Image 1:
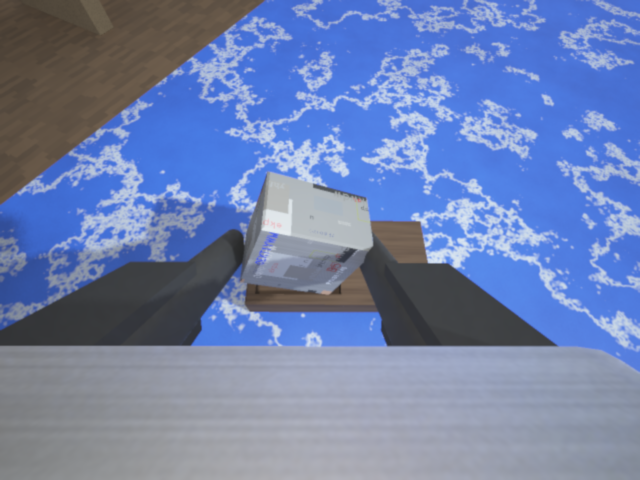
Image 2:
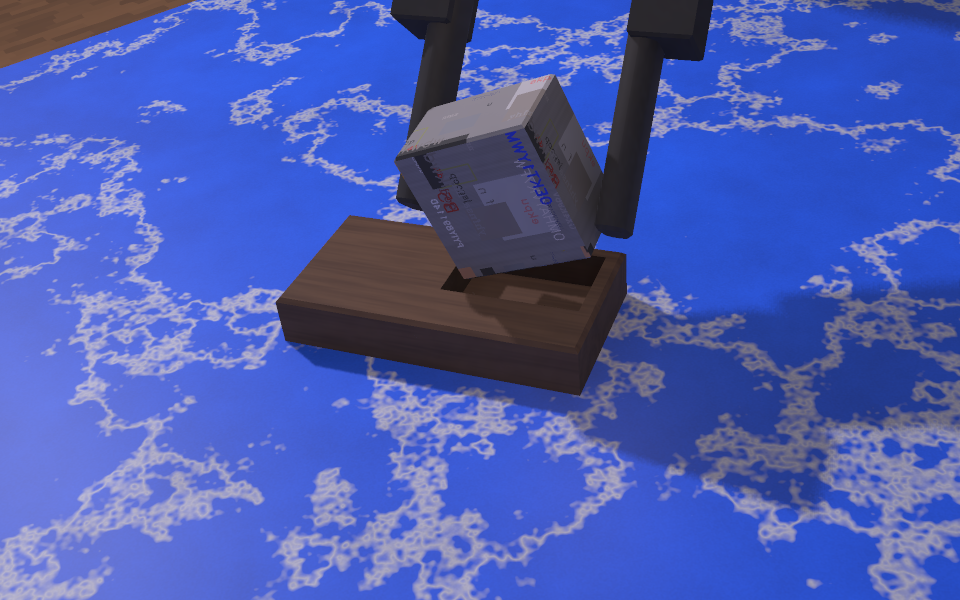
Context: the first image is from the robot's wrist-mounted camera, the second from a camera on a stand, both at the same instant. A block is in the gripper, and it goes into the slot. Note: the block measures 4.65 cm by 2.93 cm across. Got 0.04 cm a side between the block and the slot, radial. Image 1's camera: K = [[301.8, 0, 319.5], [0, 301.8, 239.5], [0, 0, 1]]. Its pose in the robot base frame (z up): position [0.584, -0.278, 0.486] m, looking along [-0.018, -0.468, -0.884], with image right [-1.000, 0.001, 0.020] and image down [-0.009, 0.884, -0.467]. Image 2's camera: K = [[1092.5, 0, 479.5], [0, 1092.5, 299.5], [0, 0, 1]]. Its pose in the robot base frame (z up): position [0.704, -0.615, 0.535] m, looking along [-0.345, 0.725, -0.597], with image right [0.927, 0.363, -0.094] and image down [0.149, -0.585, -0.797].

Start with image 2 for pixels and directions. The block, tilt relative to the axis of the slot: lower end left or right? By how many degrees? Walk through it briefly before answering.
Lower end at (540, 241)
30 mm back along its center line: (499, 166)
If it were straight, that would be at (534, 160)
The difference has a component of 35.2 px left
At about 3.26 px/mm, that's 35.2 / 3.26 = 10.8 mm
Its rear end leans asin(10.8 / 30) = 21° that way, so its lower end points right
Final answer: right, 21 degrees
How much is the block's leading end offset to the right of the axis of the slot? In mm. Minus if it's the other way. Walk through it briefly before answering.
Lower end at (540, 241), slot at (523, 273)
Gap along the axis ≈ 12.0 mm
Pushed straight in, it lands at (542, 272)
Its miss has a component of 19.0 px right
Scale that way ≈ 3.05 px/mm
Offset = 19.0 / 3.05 = 6.2 mm
Final answer: 6.2
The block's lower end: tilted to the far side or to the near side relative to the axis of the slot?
near side
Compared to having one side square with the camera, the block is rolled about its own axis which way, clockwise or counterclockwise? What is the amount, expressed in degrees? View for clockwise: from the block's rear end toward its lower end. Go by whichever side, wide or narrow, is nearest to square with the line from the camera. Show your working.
Across its lower end, its midline runs from (482, 252) to (602, 230)
Square to the camera, that would run from (479, 274) to (601, 208)
So it's rolled about 34° clockwise
Final answer: clockwise, 34 degrees
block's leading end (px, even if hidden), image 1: (287, 263)
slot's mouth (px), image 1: (299, 268)
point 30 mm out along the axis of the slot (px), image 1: (296, 245)
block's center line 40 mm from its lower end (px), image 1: (313, 222)
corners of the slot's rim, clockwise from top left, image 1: (260, 245), (339, 245), (341, 294), (254, 294)
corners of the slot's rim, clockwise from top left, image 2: (474, 239), (605, 257), (578, 311), (440, 289)
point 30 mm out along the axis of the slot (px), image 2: (517, 195)
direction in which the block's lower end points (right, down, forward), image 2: [0.45, 0.75, 0.49]
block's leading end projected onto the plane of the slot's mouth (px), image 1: (288, 272)
